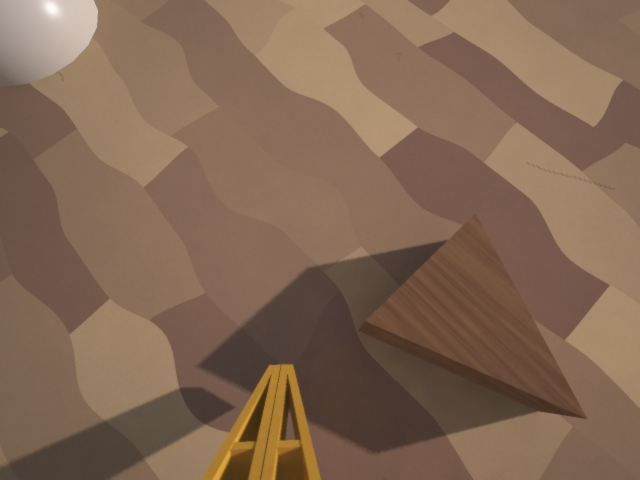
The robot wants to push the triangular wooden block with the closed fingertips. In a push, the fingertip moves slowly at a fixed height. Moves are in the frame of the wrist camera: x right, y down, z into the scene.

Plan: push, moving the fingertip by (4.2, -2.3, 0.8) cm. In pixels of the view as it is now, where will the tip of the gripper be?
(438, 285)

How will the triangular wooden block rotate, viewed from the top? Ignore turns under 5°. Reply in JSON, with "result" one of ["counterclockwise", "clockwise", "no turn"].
{"result": "clockwise"}
